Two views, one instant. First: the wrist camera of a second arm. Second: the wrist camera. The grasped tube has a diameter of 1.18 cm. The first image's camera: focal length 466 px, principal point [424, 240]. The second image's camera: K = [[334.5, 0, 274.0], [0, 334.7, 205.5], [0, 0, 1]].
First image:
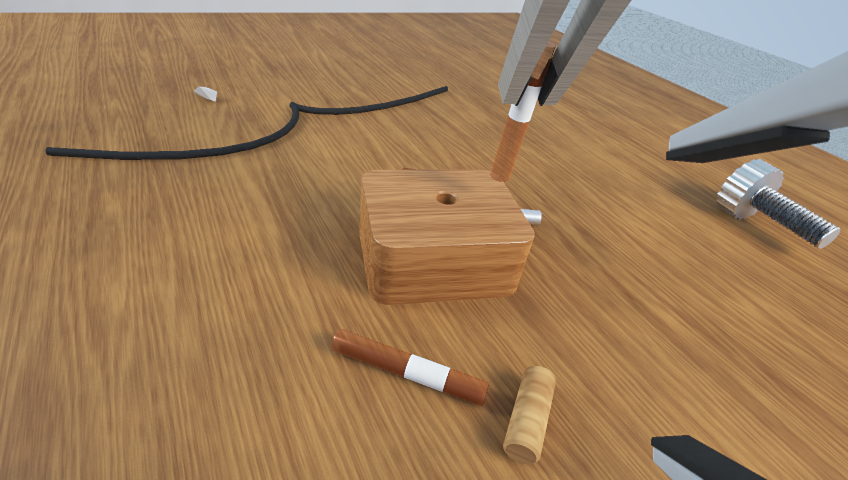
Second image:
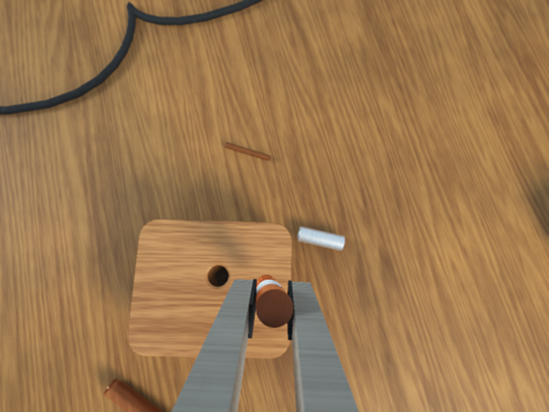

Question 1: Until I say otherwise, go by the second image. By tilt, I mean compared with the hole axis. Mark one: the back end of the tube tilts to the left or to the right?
right
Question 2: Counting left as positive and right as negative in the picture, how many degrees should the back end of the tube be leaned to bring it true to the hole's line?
2°
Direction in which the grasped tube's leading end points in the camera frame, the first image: [-0.16, 0.73, 0.67]
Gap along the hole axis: 17 mm
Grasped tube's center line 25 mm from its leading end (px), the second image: [268, 290]
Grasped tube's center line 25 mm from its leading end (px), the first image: [511, 140]
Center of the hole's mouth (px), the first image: [446, 197]
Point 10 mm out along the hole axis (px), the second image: [215, 275]
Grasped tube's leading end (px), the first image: [499, 176]
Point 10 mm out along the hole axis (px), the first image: [448, 183]
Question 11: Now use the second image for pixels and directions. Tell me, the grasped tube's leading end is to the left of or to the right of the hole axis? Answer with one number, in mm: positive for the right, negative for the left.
29
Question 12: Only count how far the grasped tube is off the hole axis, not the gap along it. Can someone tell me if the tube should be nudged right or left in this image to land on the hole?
It should be nudged left.
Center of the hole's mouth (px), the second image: [217, 276]
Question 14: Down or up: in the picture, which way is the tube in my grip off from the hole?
down
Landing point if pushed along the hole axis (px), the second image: [266, 285]
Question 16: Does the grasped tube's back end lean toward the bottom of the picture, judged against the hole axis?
Yes
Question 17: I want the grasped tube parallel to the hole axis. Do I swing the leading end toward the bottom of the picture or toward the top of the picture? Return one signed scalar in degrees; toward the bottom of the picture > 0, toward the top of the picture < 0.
5
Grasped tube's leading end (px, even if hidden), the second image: [266, 285]
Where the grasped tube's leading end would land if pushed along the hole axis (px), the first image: [493, 200]
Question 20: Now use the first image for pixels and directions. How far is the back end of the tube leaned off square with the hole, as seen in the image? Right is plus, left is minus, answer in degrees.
3°
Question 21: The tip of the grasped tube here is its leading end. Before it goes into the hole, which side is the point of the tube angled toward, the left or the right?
It's angled toward the left.
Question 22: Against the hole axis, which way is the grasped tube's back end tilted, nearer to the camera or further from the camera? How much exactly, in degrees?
4° nearer
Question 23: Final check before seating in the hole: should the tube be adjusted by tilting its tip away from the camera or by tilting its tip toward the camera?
It should be adjusted by tilting its tip 4° toward the camera.
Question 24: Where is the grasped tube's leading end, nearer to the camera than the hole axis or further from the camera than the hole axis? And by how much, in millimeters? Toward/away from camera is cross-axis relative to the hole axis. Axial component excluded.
7 mm further
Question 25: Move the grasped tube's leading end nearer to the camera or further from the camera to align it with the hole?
Nearer
